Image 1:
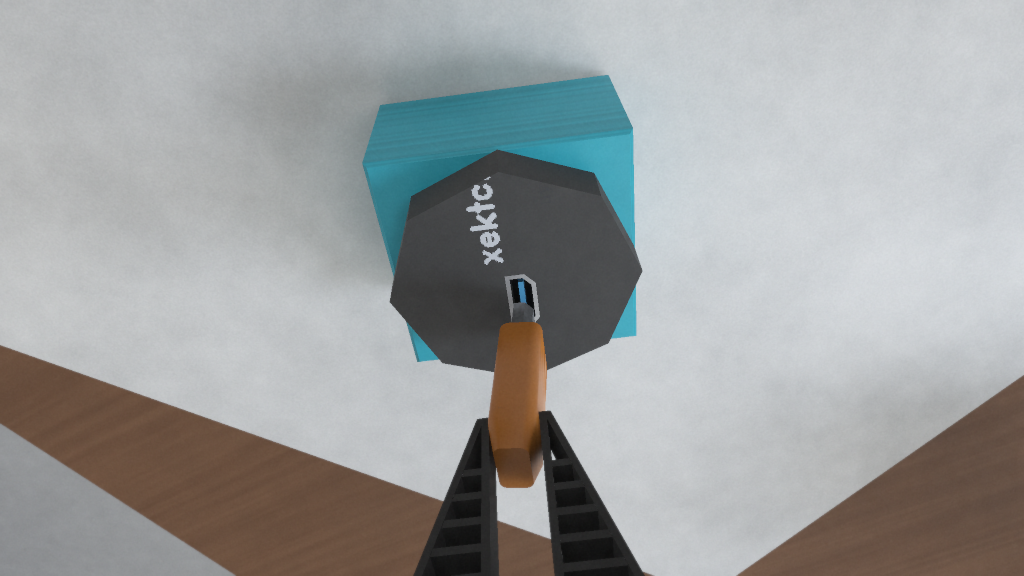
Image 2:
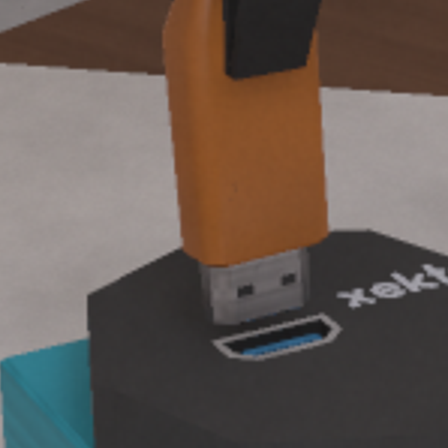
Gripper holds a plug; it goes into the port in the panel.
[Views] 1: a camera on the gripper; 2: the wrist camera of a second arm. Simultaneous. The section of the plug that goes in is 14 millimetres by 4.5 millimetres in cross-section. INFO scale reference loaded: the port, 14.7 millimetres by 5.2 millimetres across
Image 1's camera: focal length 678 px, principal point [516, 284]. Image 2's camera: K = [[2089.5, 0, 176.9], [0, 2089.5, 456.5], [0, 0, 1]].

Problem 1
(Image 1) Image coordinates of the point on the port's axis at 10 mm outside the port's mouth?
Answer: [525, 327]
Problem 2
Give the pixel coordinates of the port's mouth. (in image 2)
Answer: [281, 339]
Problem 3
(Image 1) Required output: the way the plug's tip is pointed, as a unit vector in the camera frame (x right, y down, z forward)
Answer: [0.07, -0.62, 0.78]
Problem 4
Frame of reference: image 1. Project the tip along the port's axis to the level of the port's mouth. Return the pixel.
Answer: [525, 311]
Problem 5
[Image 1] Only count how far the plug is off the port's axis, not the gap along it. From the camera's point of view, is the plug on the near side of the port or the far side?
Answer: The far side.
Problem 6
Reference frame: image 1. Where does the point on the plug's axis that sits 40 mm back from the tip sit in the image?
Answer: [515, 455]
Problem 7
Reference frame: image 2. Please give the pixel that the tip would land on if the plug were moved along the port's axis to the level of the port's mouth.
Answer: [261, 344]
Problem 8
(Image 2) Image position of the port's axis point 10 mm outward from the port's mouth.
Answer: [282, 270]
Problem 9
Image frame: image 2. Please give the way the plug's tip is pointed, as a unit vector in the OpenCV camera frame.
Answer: [0.09, 0.90, 0.43]
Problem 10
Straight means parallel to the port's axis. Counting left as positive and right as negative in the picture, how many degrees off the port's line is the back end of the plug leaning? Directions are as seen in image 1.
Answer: 7°
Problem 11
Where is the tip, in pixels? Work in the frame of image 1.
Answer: [526, 323]
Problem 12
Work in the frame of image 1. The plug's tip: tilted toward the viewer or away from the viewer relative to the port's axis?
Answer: Toward
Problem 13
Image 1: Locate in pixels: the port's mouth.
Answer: [523, 301]
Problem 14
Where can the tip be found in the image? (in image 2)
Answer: [261, 311]
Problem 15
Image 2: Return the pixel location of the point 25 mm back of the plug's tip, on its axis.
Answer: [246, 123]
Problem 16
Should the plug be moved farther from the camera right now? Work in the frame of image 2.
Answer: Yes
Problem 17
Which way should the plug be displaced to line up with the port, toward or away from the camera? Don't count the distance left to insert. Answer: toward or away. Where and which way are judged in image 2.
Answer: away
